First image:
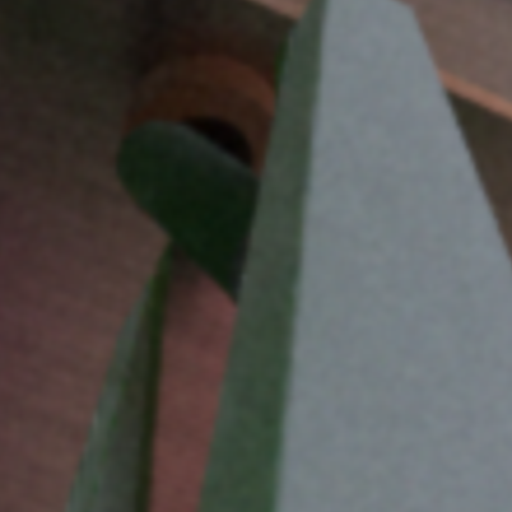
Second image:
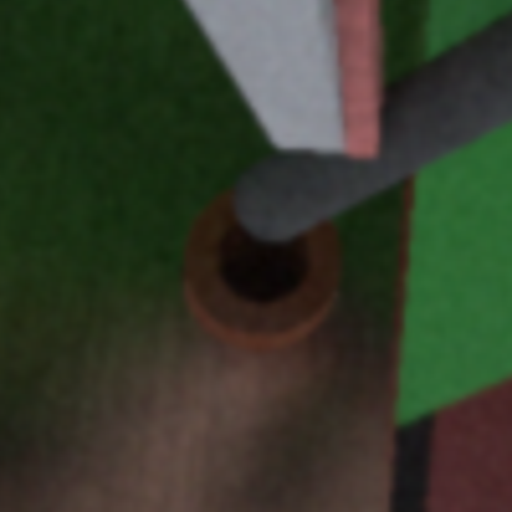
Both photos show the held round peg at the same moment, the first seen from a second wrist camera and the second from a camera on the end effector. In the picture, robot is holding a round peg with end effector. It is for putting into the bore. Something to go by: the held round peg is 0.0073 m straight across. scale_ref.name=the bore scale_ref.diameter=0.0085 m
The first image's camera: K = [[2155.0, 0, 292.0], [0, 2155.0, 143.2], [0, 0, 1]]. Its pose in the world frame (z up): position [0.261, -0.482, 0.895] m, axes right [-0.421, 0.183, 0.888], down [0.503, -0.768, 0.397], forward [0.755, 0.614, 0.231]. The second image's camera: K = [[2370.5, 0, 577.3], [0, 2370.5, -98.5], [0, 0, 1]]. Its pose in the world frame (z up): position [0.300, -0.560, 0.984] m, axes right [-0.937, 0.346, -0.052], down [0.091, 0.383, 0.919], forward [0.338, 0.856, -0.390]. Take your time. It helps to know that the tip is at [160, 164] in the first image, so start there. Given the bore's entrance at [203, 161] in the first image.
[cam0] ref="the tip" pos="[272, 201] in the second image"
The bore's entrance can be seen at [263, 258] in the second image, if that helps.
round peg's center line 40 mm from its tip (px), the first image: [247, 235]
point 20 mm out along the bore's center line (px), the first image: [207, 271]
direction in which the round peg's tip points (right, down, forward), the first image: [-0.20, -0.11, 0.97]
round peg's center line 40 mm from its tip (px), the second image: [477, 85]
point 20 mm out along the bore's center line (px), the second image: [275, 200]
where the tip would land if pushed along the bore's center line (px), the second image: [269, 214]
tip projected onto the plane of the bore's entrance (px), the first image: [160, 140]
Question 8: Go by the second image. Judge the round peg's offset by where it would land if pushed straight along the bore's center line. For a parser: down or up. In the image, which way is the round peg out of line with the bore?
up
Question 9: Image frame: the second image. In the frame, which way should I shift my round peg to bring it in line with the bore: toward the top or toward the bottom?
bottom
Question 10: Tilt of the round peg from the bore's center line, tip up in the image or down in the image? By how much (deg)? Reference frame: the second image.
up, 1°
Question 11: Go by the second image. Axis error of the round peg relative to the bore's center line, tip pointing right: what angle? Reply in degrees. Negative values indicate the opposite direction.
-20
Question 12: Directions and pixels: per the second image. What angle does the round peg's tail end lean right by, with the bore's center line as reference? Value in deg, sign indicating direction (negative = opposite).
20
